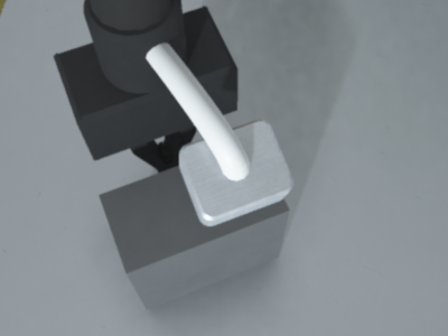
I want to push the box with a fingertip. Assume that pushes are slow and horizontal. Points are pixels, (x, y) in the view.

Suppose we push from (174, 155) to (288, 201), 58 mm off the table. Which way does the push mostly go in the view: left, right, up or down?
right

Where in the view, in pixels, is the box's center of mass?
(197, 229)

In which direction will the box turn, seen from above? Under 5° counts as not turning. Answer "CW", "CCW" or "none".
CW
